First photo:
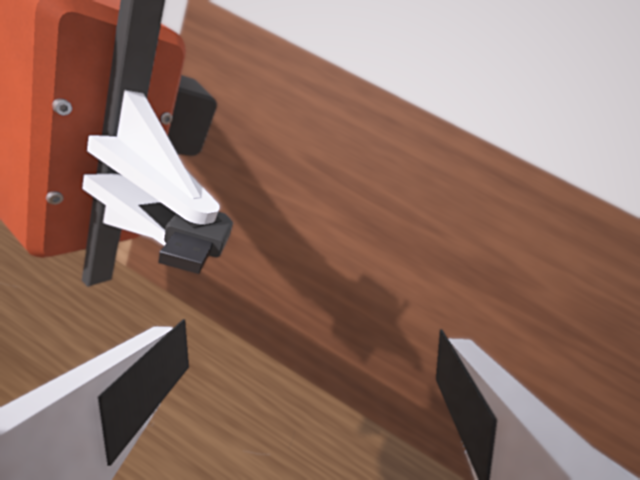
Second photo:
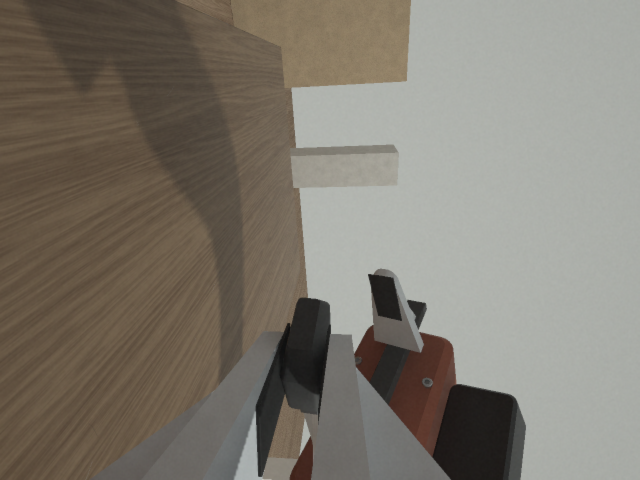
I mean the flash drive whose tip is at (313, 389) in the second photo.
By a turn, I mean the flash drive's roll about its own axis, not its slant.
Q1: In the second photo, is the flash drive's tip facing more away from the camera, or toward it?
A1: away
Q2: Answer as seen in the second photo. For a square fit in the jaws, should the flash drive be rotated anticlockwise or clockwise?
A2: anticlockwise
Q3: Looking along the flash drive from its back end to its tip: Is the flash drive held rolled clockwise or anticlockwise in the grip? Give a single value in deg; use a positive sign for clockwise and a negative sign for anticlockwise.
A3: 5
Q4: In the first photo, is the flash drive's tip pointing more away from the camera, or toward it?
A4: toward
